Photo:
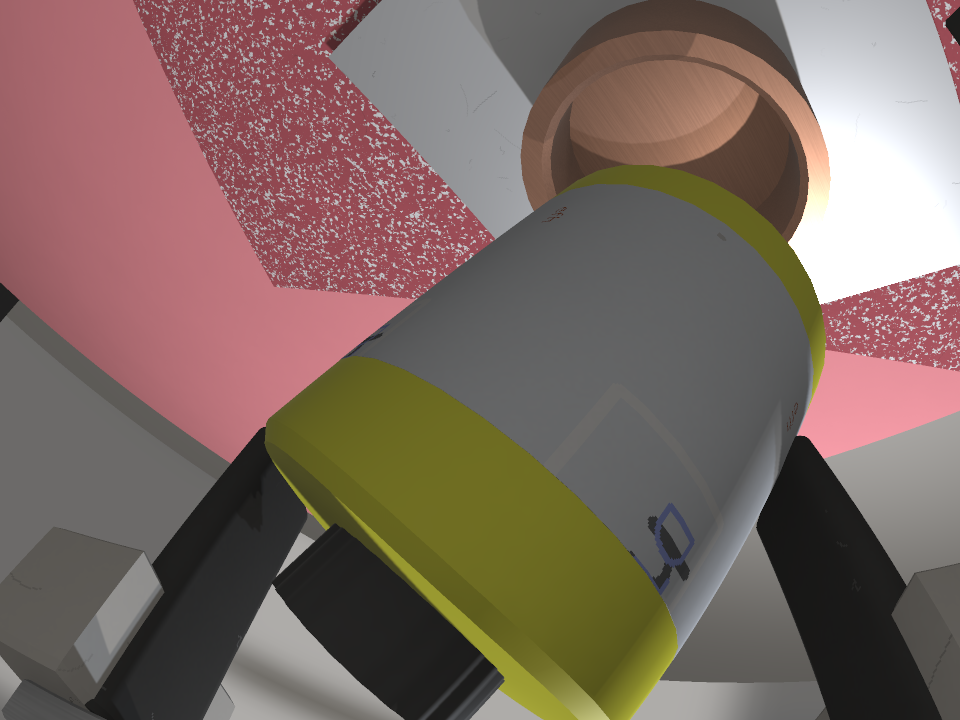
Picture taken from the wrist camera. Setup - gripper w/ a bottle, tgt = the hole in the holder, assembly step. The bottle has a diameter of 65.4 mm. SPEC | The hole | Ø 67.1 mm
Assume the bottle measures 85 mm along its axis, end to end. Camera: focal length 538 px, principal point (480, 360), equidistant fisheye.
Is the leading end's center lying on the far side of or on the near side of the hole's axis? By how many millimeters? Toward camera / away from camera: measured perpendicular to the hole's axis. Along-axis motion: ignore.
4 mm to the far side

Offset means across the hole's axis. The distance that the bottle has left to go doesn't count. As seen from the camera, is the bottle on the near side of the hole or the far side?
far

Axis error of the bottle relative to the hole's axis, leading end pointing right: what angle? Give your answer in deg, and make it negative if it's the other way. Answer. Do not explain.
+21

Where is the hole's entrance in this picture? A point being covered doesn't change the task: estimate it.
(673, 185)

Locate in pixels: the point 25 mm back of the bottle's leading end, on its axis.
(608, 392)

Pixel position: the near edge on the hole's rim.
(681, 63)

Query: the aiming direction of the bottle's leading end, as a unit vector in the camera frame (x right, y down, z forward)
[0.65, -0.60, 0.46]

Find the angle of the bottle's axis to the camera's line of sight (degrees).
45

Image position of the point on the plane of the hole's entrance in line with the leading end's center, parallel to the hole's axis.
(684, 199)
